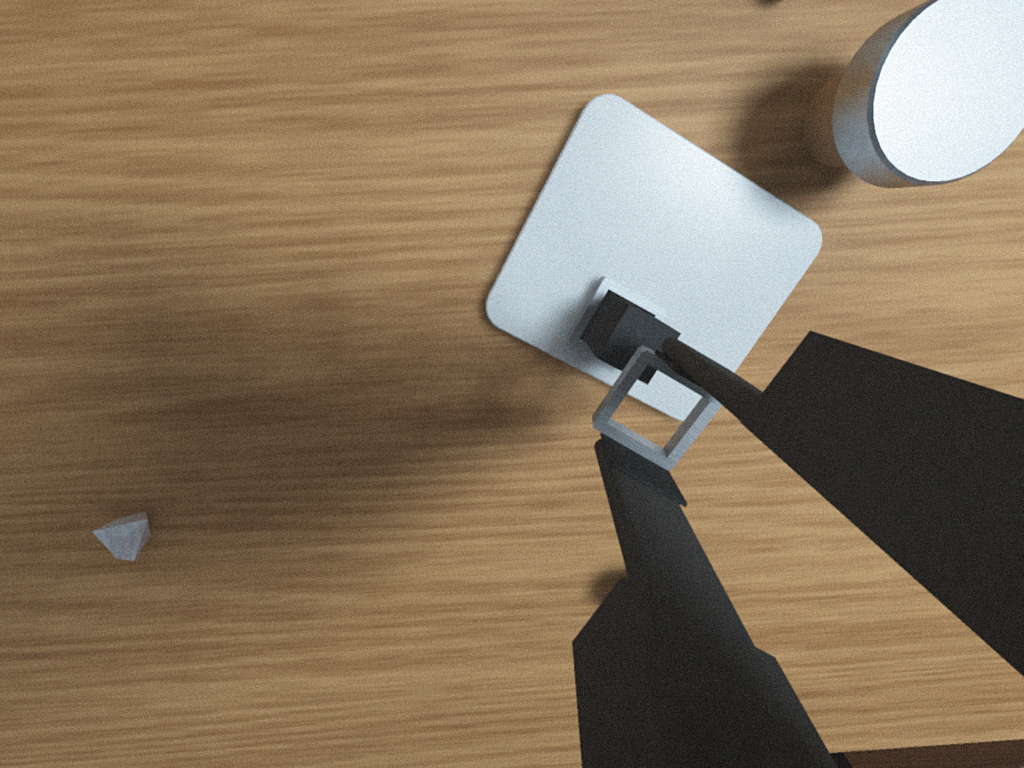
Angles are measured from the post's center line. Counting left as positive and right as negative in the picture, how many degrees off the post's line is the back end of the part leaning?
8°
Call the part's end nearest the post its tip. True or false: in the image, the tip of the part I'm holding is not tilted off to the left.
True
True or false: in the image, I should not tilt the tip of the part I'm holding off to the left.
False
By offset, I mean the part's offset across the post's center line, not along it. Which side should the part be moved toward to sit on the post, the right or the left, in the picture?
left
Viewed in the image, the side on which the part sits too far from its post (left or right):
Right
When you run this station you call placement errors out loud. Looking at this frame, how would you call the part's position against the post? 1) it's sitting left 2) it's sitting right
2
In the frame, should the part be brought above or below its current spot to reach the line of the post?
Above
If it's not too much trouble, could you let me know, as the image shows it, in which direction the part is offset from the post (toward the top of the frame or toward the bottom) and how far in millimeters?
Toward the bottom of the frame, 13.6 mm
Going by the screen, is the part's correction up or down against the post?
The correction is up on the screen.
